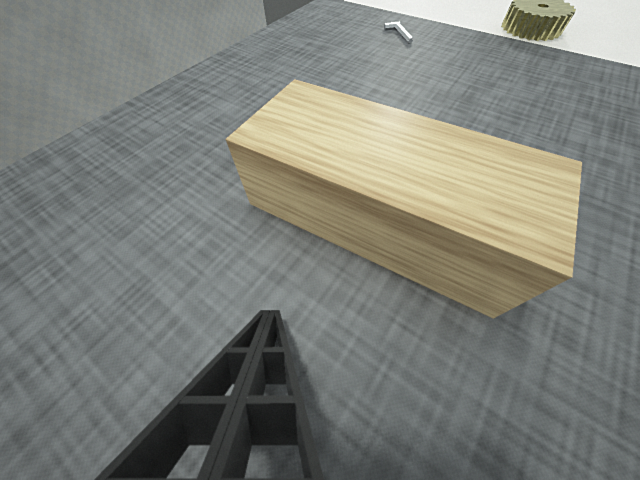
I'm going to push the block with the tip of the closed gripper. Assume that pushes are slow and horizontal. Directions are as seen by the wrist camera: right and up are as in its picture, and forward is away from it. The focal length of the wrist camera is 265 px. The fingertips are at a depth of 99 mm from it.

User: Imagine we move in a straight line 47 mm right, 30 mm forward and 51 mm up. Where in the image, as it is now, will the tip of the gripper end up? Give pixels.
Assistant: (378, 199)

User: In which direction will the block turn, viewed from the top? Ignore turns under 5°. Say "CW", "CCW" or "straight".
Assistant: CW
